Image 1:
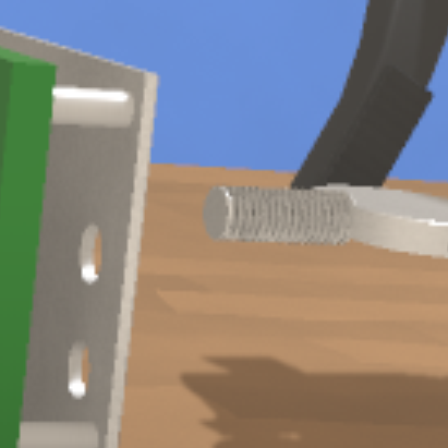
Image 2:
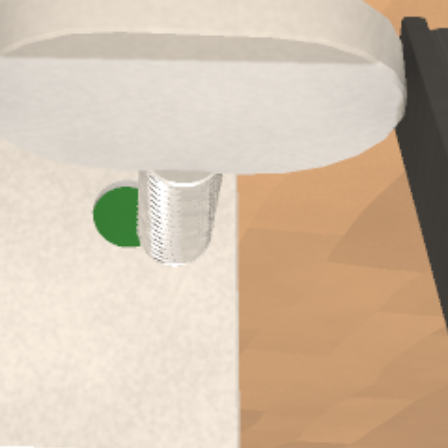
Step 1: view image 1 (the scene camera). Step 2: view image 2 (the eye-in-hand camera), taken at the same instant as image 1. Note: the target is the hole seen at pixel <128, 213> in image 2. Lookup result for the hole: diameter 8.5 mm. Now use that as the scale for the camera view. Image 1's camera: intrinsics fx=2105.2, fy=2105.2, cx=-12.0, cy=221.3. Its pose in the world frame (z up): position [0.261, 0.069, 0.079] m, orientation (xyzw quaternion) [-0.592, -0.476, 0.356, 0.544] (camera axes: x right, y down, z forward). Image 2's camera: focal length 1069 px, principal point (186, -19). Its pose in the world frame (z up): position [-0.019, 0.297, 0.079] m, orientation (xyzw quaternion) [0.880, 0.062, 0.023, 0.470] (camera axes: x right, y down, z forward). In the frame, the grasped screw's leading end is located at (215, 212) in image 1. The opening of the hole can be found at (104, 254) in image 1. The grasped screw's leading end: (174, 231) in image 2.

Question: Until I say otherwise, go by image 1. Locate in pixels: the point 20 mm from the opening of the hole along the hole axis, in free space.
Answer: (234, 259)
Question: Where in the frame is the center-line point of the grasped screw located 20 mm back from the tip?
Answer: (337, 217)
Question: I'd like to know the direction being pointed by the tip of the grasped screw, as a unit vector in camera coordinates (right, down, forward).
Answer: [-0.92, -0.03, -0.39]
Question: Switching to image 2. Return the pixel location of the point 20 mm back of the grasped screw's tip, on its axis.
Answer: (182, 150)
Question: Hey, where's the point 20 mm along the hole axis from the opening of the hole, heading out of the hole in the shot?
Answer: (144, 142)
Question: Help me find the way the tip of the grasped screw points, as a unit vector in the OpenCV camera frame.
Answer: [-0.04, 0.56, 0.83]
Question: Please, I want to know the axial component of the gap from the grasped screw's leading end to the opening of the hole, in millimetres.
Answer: 14
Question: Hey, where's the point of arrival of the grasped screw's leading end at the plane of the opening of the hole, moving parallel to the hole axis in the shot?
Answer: (159, 275)
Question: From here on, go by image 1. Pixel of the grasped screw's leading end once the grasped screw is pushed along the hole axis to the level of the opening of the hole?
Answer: (119, 207)
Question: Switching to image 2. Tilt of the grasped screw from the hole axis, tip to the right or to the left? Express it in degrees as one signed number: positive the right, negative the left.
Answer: 5
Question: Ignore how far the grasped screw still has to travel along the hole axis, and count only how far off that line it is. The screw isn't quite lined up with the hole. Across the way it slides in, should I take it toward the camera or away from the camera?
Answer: away
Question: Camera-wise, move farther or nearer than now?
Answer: Farther
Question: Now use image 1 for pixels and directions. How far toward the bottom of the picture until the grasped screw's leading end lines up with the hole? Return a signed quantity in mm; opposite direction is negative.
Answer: 7
